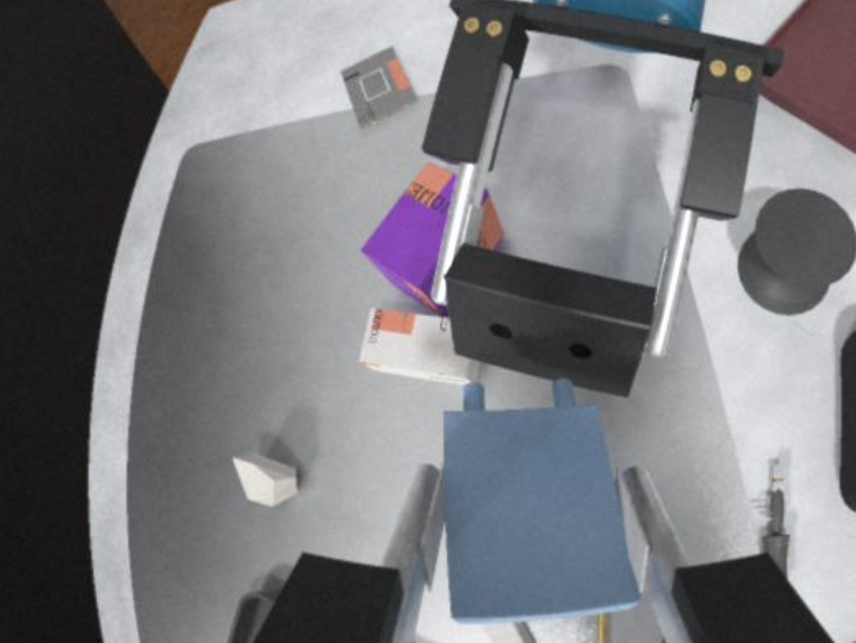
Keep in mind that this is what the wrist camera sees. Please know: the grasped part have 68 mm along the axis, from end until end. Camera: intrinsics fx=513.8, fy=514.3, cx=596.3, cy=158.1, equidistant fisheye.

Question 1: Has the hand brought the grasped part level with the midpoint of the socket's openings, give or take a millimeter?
No
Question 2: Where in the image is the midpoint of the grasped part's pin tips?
(517, 385)
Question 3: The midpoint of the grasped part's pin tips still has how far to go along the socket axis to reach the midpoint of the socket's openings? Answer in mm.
16.6 mm
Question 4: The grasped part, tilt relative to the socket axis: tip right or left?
Left
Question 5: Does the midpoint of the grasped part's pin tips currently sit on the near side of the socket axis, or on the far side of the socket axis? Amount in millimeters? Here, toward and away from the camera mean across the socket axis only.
Far side, 1.4 mm
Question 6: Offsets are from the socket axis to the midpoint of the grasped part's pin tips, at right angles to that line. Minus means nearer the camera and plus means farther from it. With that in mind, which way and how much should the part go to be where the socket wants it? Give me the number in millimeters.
-1.4 mm
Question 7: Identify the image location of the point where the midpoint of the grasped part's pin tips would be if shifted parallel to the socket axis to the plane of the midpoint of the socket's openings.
(532, 342)
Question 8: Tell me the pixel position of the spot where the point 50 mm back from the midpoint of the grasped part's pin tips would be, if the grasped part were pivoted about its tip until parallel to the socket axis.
(461, 542)
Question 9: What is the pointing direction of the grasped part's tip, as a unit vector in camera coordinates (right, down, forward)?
[-0.17, -0.55, 0.82]
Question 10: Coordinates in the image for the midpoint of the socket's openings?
(539, 341)
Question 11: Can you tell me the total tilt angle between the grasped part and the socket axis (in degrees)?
21 degrees
